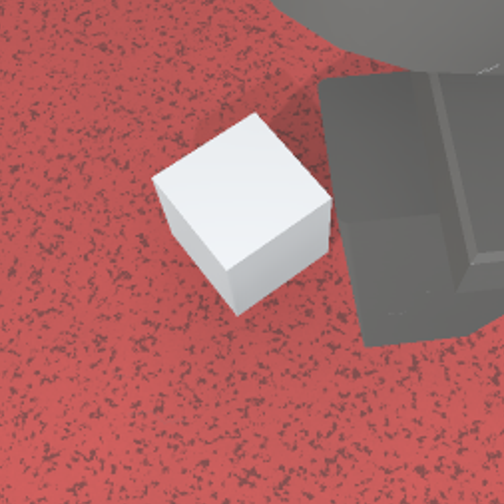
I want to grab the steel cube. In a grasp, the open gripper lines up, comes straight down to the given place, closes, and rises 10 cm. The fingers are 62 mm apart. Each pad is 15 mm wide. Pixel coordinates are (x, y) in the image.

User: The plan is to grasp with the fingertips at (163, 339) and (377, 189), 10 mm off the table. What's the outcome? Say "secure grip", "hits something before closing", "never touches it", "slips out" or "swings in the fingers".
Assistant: secure grip
